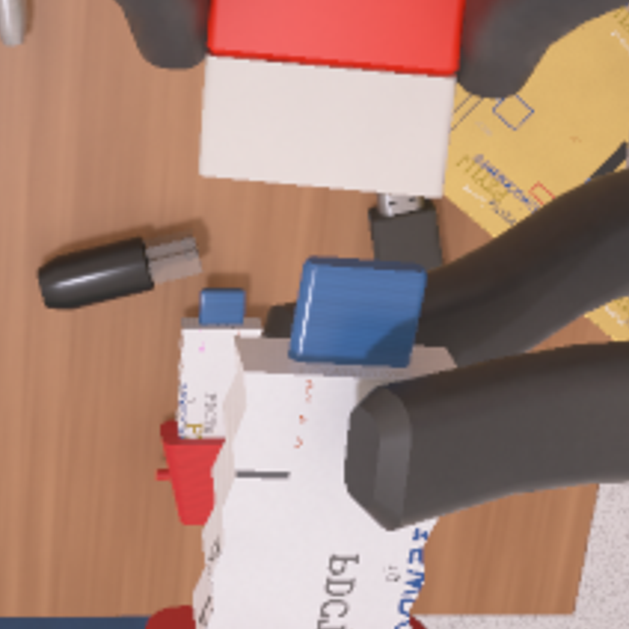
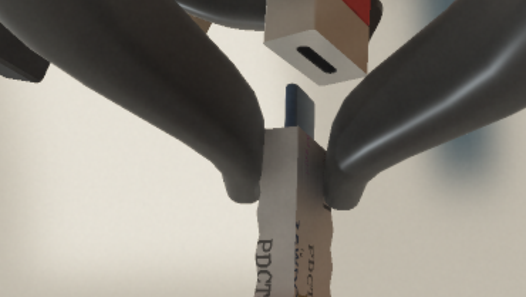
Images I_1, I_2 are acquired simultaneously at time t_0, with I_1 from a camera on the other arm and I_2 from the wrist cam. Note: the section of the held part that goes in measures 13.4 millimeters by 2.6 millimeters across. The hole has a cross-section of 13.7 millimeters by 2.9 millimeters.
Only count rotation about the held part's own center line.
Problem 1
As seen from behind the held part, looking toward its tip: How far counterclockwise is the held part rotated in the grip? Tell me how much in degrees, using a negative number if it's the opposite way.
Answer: 21
